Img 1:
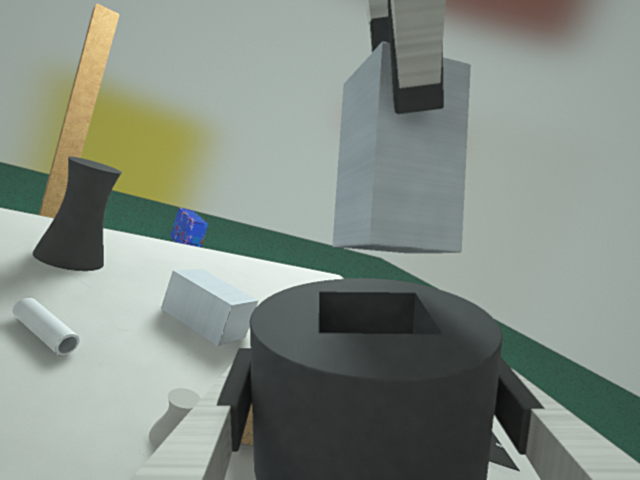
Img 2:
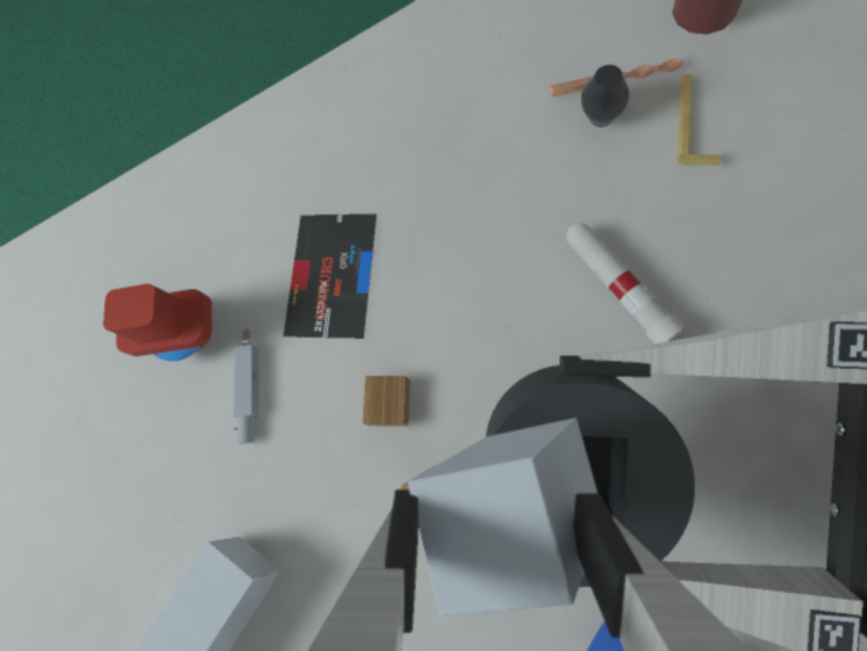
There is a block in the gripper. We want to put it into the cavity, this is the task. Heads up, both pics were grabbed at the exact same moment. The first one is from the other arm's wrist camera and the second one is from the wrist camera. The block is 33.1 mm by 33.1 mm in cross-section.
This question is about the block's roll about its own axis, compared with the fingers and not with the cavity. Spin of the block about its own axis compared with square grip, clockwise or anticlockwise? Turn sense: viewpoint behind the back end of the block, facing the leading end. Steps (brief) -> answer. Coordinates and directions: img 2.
Across its leading end, its midline runs from [529, 429] to [554, 523]
Square in the fingers, that would run from [543, 428] to [541, 522]
So it's rolled about 17° anticlockwise
Answer: Anticlockwise
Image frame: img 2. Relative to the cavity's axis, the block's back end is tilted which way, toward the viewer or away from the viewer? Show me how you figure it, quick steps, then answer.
Leading end at [542, 475]
50 mm back along its center line: [501, 521]
If it were straight, that would be at [555, 540]
The difference has a component of 27.8 px toward the viewer
At about 3.88 px/mm, that's 27.8 / 3.88 = 7.2 mm
Its back end leans asin(7.2 / 50) = 8° that way, so its leading end points away from the viewer
Answer: Toward
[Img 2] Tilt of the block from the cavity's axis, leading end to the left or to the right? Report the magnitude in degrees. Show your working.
Leading end at [542, 475]
50 mm back along its center line: [501, 521]
If it were straight, that would be at [555, 540]
The difference has a component of 47.2 px to the left
At about 3.91 px/mm, that's 47.2 / 3.91 = 12.1 mm
Its back end leans asin(12.1 / 50) = 14° that way, so its leading end points to the right
Answer: Right, 14°
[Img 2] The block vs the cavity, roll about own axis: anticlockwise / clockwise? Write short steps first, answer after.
Across its leading end, its midline runs from [529, 429] to [554, 523]
Matched to the cavity, that would run from [543, 428] to [540, 522]
So it's rolled about 18° anticlockwise
Answer: Anticlockwise
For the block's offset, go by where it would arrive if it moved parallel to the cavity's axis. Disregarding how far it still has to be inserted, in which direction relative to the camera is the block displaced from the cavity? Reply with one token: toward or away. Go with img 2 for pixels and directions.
toward
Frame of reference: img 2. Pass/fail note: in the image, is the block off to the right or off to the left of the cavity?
Off to the left
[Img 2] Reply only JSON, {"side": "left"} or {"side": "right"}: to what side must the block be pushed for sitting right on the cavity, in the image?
{"side": "right"}
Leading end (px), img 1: [392, 249]
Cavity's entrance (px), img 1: [373, 310]
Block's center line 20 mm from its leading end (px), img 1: [395, 193]
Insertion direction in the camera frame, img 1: [-0.01, 0.98, 0.21]
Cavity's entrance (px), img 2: [575, 483]
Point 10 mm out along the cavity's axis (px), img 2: [579, 493]
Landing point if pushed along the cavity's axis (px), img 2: [538, 460]
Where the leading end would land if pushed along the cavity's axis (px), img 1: [390, 296]
